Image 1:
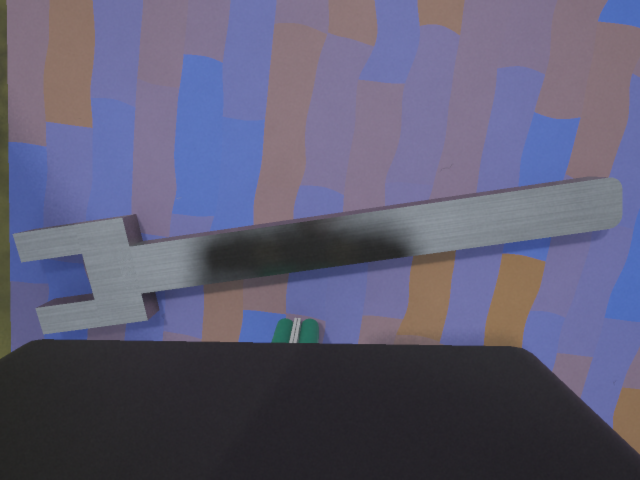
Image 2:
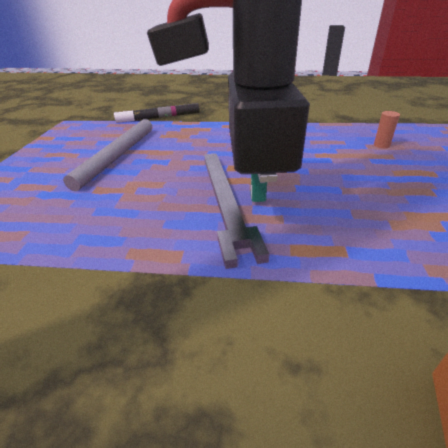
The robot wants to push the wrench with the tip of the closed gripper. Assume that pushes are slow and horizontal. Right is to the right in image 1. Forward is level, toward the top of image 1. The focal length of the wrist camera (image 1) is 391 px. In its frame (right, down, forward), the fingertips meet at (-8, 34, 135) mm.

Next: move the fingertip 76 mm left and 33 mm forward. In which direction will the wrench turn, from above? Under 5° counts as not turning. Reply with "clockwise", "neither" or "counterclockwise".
clockwise
